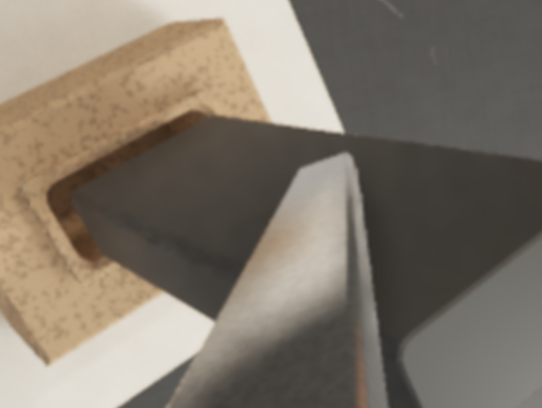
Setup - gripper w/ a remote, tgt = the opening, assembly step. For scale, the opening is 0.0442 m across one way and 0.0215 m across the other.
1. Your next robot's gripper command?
Move the remote 1.3 mm toward the bottom of the picture. Then guide it straight in.
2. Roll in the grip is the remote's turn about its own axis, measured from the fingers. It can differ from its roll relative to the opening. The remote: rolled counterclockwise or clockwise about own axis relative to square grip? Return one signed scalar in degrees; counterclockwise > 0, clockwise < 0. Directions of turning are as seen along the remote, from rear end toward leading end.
0
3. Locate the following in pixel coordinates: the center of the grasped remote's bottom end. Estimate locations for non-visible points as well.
[164, 184]
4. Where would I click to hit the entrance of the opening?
[147, 184]
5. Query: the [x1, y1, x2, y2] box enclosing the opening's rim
[40, 103, 240, 269]
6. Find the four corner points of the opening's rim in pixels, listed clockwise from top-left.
[40, 191], [203, 103], [240, 178], [87, 269]
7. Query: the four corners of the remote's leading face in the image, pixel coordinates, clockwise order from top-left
[68, 195], [219, 113], [249, 175], [107, 260]
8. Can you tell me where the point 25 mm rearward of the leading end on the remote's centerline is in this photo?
[206, 198]
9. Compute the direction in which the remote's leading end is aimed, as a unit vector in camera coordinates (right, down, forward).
[-0.59, -0.17, 0.79]
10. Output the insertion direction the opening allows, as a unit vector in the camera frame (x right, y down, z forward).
[-0.59, -0.16, 0.79]
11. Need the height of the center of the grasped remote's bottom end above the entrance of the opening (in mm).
8.2
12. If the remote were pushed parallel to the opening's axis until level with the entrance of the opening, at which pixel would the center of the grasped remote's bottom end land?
[152, 180]
